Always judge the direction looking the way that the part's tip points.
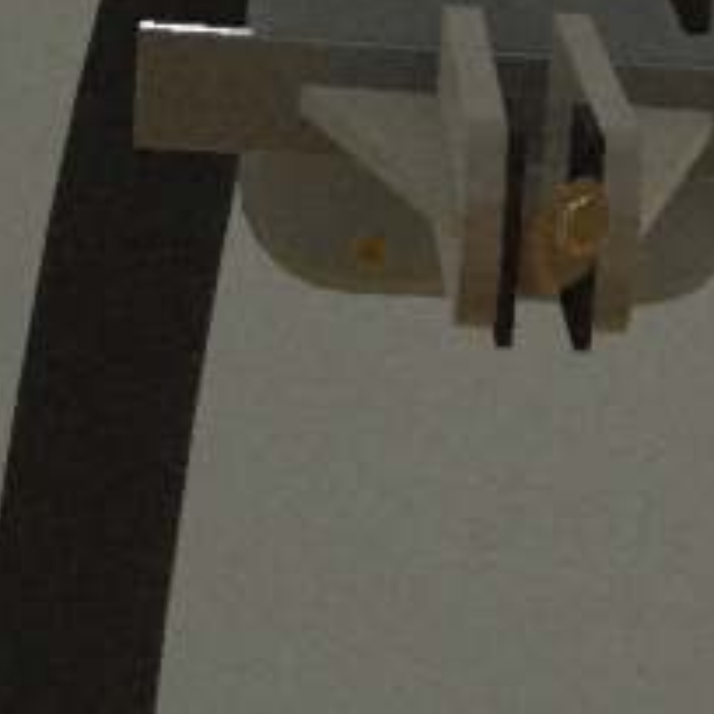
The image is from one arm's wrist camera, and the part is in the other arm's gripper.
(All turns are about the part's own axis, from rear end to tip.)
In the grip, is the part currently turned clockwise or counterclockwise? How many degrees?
counterclockwise, 13 degrees
